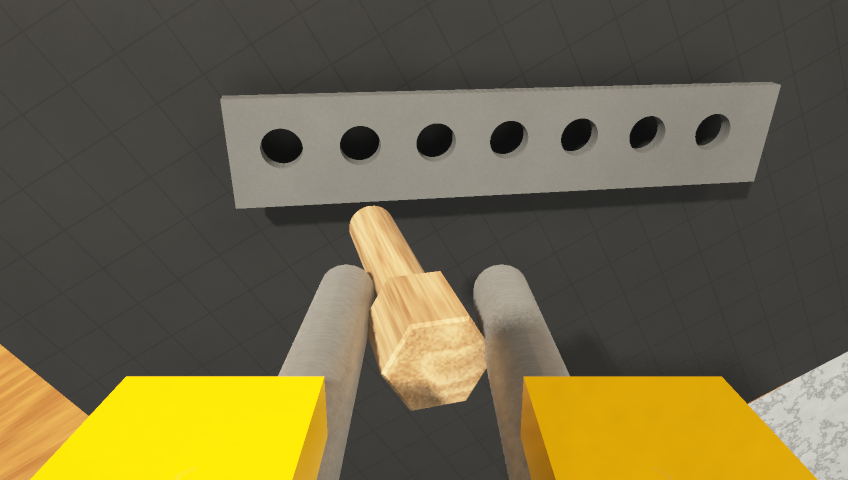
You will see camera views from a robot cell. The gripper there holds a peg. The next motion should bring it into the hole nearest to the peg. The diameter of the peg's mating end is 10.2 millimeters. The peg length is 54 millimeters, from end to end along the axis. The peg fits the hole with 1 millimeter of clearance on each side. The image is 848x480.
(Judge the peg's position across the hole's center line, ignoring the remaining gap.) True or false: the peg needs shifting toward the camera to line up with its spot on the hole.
True
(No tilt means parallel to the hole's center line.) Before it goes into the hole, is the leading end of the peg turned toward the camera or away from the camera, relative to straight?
away
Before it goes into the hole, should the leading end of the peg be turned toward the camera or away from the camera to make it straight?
toward
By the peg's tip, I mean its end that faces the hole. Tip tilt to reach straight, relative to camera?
2° toward the camera.
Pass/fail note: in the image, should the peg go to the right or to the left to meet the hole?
To the right
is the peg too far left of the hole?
yes
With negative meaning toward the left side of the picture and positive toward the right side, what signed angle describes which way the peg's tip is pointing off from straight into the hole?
-6°
